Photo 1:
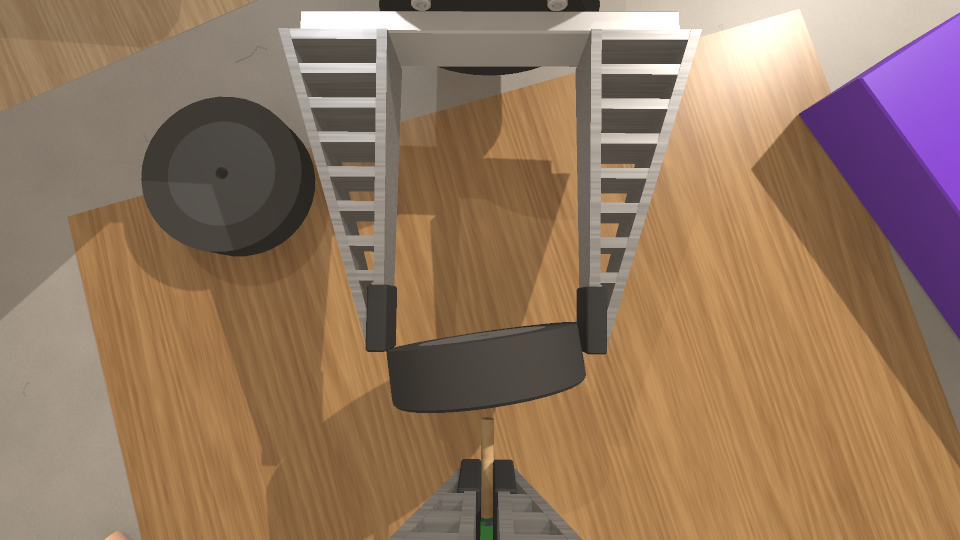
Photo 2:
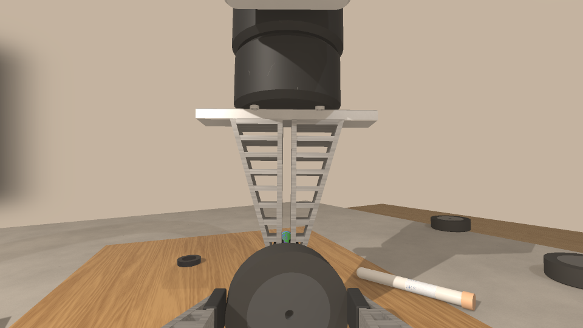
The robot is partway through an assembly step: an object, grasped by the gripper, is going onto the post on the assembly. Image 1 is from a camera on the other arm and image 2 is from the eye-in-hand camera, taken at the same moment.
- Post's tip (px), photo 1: [487, 418]
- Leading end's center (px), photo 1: [489, 389]
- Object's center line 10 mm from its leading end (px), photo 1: [484, 351]
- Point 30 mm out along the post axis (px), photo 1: [488, 303]
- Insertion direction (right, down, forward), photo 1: [-0.01, 0.99, -0.10]
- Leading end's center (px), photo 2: [284, 298]
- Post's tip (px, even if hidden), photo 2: [285, 289]
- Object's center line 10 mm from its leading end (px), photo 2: [287, 309]
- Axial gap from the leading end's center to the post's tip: 7 mm
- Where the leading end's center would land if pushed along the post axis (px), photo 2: [284, 291]
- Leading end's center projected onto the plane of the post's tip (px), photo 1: [489, 417]

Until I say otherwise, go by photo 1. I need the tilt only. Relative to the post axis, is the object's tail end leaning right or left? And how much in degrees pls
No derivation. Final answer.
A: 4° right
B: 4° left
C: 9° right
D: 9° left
D

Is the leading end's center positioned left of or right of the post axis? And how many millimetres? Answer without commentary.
0 mm

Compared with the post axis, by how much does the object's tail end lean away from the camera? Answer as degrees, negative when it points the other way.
0

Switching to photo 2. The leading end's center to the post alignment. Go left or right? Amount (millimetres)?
0 mm

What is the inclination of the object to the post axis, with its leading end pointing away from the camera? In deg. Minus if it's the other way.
0
